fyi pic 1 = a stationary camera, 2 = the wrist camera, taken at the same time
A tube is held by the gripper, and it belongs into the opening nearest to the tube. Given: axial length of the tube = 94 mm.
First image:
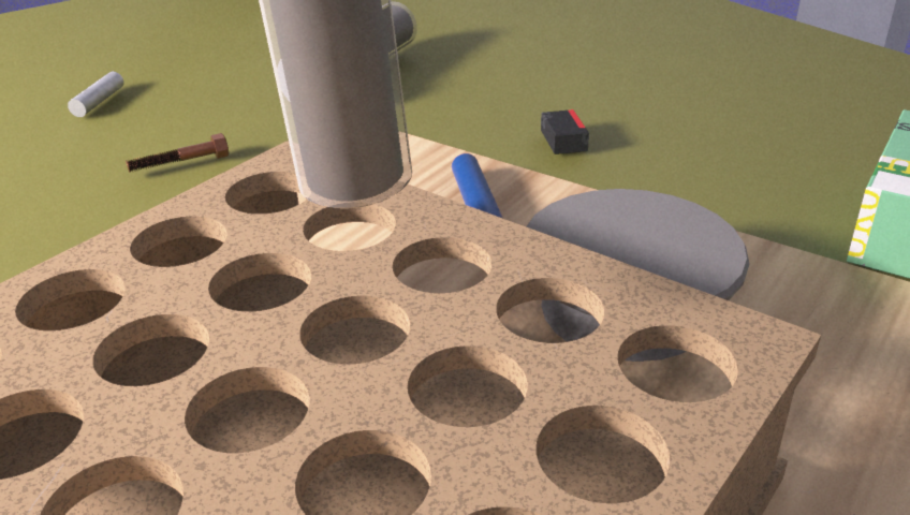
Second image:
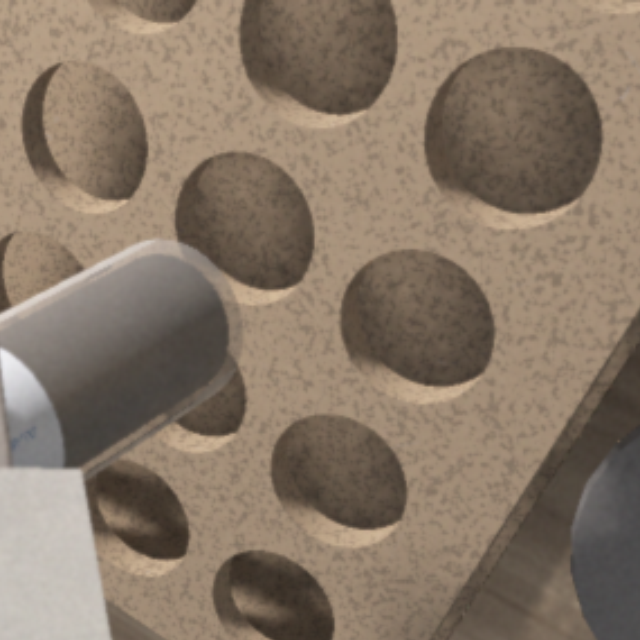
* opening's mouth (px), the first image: (355, 328)
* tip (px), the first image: (356, 181)
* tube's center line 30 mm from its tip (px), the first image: (334, 54)
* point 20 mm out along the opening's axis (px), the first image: (347, 259)
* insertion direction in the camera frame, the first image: [0.02, 0.83, 0.55]
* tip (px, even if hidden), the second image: (173, 321)
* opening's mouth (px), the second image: (242, 230)
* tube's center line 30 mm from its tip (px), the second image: (57, 389)
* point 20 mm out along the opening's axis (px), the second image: (183, 271)
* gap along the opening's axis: 36.1 mm
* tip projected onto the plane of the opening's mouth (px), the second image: (283, 240)
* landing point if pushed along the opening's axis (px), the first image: (369, 310)
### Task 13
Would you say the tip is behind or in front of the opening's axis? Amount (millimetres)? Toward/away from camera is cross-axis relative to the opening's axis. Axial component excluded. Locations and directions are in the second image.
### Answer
in front, 5.4 mm
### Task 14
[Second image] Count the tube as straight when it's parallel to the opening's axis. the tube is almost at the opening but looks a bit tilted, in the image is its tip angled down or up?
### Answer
its tip is angled down.
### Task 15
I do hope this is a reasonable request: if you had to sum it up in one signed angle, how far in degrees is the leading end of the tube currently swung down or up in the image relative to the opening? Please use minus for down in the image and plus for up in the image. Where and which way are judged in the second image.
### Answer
-4°
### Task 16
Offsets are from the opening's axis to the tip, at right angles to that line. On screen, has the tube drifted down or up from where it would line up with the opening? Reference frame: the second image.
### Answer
Down
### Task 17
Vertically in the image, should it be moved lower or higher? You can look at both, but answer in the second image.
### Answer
Higher
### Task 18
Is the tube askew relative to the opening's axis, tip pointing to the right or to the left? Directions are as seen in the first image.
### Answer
right
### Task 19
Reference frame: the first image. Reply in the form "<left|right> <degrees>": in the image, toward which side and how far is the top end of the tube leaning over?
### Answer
left 3
